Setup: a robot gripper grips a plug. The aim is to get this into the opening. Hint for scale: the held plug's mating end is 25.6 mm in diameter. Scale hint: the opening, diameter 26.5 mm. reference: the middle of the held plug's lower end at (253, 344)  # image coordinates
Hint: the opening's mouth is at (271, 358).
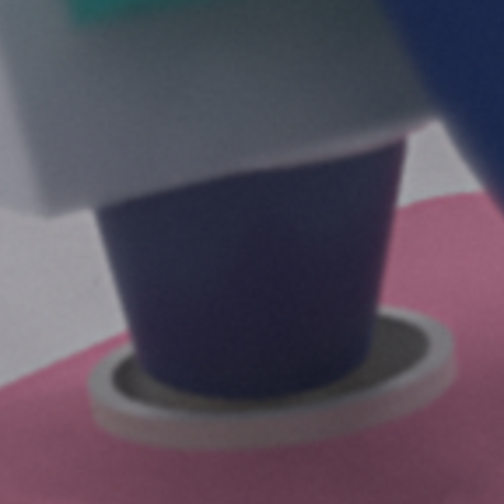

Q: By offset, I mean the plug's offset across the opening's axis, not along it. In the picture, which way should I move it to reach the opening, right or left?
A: right
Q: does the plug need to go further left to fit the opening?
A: no
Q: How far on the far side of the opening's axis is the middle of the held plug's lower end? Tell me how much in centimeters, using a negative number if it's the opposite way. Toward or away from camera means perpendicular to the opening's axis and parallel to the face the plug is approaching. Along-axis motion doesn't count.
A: -0.2
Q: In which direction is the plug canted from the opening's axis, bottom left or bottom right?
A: left
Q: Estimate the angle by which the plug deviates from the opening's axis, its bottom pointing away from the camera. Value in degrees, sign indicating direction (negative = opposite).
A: 10
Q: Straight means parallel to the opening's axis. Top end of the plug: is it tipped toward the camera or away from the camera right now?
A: toward
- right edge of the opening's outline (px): (429, 338)
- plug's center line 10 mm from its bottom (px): (247, 231)
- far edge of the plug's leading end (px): (248, 292)
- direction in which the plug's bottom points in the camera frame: [0.01, 0.86, 0.52]
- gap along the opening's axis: 0.2 cm
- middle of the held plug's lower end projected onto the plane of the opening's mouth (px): (256, 366)
